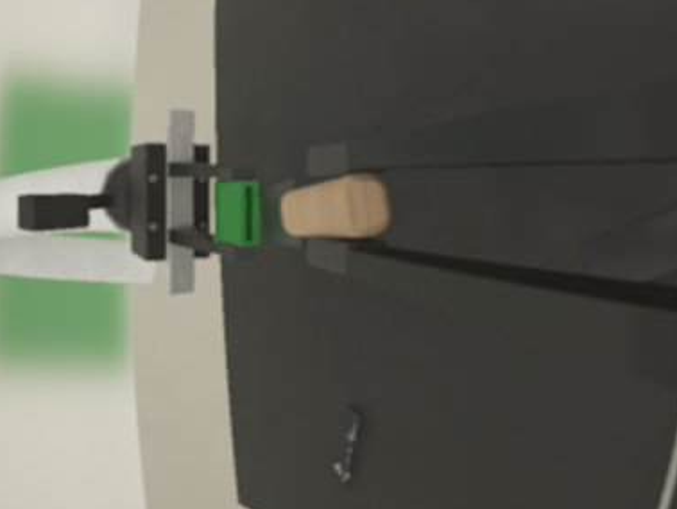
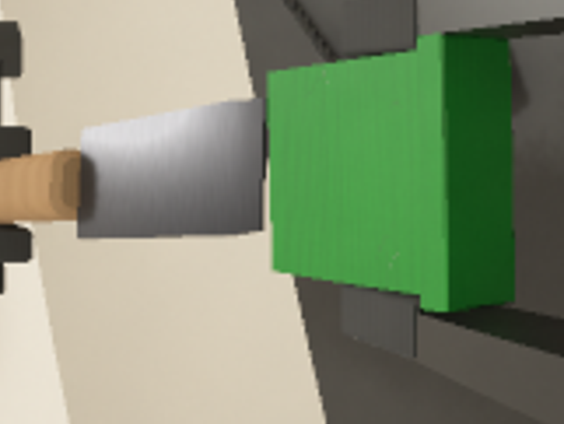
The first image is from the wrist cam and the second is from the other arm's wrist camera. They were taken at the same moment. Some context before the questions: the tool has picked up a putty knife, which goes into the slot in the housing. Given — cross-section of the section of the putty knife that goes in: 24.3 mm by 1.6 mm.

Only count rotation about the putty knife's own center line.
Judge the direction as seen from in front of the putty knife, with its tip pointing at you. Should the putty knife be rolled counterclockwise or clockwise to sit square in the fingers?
counterclockwise
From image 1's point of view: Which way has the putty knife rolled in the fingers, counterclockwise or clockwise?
counterclockwise
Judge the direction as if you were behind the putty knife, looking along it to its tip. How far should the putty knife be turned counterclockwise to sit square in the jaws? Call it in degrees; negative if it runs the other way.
-6.8
